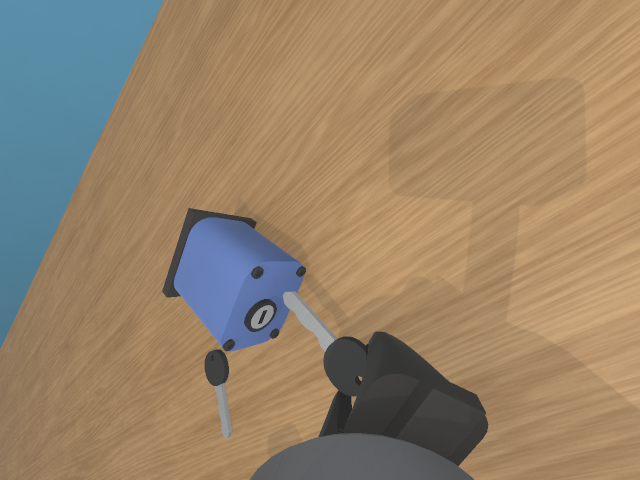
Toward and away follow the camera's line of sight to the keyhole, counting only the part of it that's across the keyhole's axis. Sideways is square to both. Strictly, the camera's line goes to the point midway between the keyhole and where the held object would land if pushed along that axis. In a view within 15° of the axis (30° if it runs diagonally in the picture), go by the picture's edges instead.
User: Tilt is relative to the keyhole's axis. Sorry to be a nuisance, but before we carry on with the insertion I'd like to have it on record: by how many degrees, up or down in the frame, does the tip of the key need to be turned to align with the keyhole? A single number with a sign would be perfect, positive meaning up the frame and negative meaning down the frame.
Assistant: -7°
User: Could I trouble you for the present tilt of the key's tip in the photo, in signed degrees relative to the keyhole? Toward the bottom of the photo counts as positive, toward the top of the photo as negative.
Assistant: -7°
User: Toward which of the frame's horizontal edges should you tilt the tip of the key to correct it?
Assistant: Toward the bottom edge
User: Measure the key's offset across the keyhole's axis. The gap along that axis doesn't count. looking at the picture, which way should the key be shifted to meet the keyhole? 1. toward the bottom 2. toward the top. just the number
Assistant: 1
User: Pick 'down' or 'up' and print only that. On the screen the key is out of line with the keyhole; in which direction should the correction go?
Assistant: down
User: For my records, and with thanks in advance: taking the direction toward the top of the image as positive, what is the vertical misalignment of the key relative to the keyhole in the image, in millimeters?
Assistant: +16 mm
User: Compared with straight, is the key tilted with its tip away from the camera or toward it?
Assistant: It's tilted with its tip toward the camera.
